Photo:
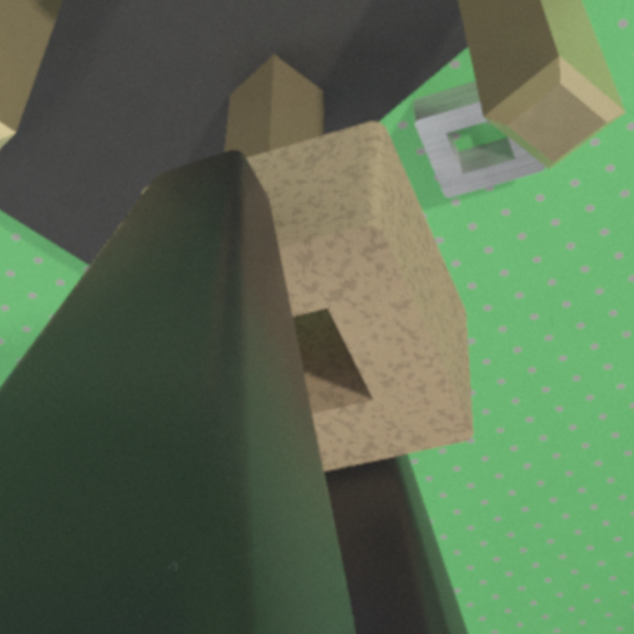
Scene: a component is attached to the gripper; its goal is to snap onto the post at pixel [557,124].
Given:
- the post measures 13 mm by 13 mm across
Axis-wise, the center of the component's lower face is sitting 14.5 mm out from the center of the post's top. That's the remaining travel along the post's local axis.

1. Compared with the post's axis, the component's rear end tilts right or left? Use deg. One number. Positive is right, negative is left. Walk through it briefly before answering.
Leading end at (306, 254)
10 mm back along its center line: (299, 310)
If it were straight, that would be at (305, 315)
The difference has a component of 5.7 px left
At about 8.66 px/mm, that's 5.7 / 8.66 = 0.7 mm
Its rear end leans asin(0.7 / 10) = 4° that way, so its leading end points right
Final answer: -4

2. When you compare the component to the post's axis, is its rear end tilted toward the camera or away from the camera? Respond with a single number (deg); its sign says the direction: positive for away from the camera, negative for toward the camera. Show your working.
Leading end at (306, 254)
10 mm back along its center line: (299, 310)
If it were straight, that would be at (305, 315)
The difference has a component of 5.0 px toward the camera
At about 6.31 px/mm, that's 5.0 / 6.31 = 0.8 mm
Its rear end leans asin(0.8 / 10) = 5° that way, so its leading end points away from the camera
Final answer: -5

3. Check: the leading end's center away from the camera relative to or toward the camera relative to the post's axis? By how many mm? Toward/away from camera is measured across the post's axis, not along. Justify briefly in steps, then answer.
Leading end at (306, 254), post at (557, 124)
Gap along the axis ≈ 14.5 mm
Pushed straight on, it lands at (306, 177)
Its miss has a component of 20.9 px away from the camera
Scale that way ≈ 6.02 px/mm
Offset = 20.9 / 6.02 = 3.5 mm
Final answer: away, 3.5 mm

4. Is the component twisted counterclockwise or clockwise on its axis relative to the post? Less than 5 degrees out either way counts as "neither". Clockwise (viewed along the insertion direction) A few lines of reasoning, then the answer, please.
Across its leading end, its midline runs from (191, 284) to (427, 222)
Matched to the post, that would run from (223, 320) to (396, 181)
So it's rolled about 25° clockwise
Final answer: clockwise

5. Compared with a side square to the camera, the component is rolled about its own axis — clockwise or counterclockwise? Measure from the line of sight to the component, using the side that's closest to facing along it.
counterclockwise

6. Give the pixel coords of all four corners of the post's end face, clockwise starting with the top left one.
(507, 125), (560, 83), (607, 122), (553, 162)

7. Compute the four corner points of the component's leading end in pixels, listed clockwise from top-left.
(137, 188), (382, 116), (469, 317), (240, 372)

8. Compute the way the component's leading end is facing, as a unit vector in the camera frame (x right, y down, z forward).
[0.10, -0.48, 0.87]
